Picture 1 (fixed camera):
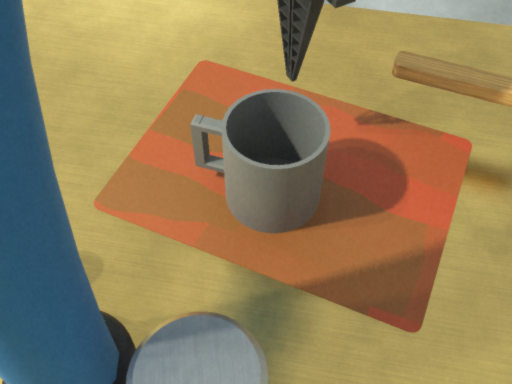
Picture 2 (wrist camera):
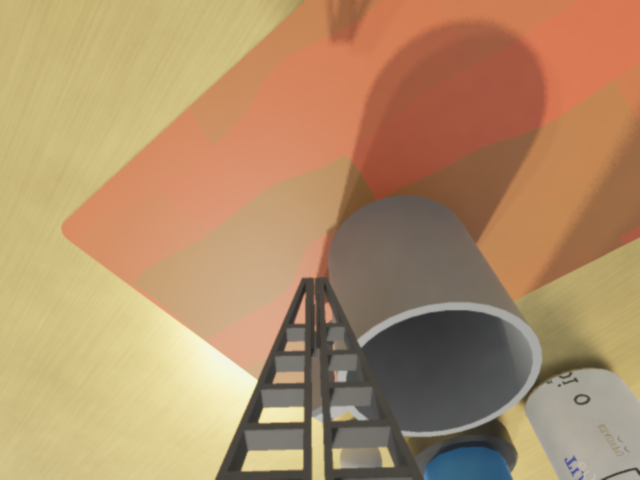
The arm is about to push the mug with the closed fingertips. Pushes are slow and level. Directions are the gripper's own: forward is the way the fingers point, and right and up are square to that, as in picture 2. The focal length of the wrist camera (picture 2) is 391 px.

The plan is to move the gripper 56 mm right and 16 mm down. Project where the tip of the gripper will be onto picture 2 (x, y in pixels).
[459, 310]

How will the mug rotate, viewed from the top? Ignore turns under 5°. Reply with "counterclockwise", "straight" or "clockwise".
clockwise

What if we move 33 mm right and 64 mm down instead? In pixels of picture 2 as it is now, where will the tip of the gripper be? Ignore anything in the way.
[388, 390]

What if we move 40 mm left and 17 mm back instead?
[194, 317]

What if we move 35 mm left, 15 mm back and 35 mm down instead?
[225, 379]

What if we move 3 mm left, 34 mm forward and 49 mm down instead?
[308, 315]
